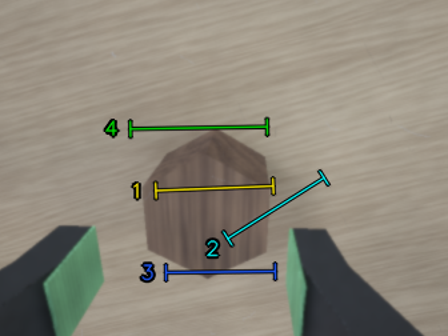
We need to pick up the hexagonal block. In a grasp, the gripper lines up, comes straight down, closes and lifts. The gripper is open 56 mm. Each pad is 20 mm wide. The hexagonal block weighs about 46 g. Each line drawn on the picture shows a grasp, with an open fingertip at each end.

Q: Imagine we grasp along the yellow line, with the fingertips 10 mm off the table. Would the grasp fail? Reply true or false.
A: false
